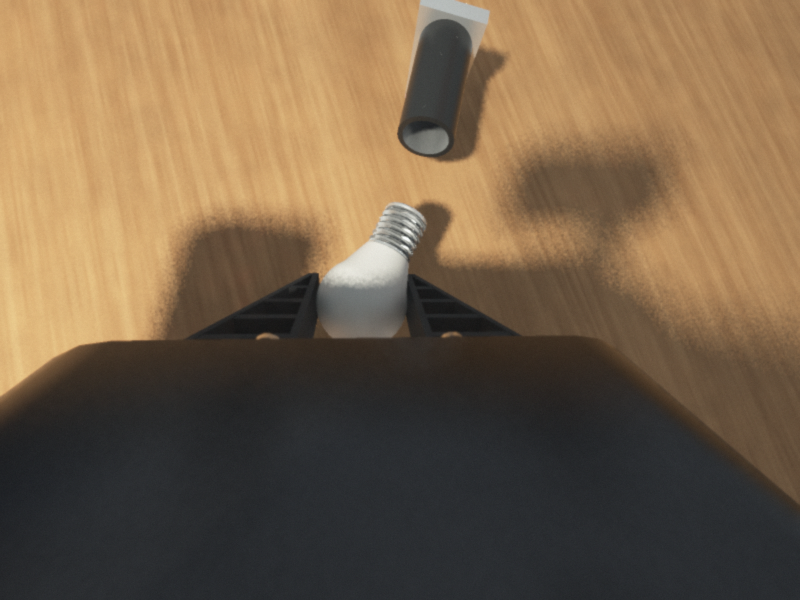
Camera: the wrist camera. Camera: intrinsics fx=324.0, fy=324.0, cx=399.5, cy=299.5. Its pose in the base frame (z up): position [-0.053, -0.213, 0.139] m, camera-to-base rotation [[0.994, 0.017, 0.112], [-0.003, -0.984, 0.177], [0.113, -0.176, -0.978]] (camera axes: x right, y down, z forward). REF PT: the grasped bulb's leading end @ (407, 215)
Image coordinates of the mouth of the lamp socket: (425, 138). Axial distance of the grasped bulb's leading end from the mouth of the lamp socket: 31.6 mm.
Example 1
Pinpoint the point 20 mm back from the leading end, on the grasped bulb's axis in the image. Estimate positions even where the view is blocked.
(383, 262)

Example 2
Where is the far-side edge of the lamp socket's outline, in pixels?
(422, 153)

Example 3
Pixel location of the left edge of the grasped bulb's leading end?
(388, 206)

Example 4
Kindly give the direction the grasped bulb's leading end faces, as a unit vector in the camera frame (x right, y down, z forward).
[0.43, -0.88, 0.21]

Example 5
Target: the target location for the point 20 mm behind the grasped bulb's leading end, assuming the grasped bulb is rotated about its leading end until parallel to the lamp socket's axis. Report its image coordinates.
(395, 267)

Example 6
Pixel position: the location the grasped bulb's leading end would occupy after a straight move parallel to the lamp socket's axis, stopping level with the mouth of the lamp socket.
(423, 141)

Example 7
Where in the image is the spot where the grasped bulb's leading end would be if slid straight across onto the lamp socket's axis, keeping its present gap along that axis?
(409, 213)

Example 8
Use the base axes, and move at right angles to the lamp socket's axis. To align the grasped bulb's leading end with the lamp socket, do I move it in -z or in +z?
+z

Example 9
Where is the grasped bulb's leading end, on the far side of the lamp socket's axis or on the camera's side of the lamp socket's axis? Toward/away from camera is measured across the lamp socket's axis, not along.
far side

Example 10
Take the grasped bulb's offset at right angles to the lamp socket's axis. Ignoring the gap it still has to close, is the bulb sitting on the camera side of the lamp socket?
No

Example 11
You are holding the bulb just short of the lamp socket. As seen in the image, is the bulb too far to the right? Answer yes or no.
No

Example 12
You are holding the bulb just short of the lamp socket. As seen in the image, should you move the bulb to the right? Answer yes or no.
Yes

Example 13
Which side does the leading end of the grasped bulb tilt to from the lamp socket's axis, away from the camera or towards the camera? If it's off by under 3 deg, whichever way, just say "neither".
neither

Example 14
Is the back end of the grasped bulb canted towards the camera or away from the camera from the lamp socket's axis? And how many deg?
1.0 deg towards

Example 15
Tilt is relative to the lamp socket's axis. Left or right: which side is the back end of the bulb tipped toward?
Left

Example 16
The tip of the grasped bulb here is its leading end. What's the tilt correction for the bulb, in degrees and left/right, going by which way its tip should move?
13.7° left

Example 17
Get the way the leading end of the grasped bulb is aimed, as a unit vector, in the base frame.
[0.43, 0.90, -0.01]

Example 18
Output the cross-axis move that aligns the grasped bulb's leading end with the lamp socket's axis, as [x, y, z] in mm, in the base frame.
[0.6, -0.1, 1.8]

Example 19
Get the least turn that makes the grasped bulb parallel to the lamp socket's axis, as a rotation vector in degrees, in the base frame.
[0, 0, 14]

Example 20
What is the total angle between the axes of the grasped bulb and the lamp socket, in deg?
13.8
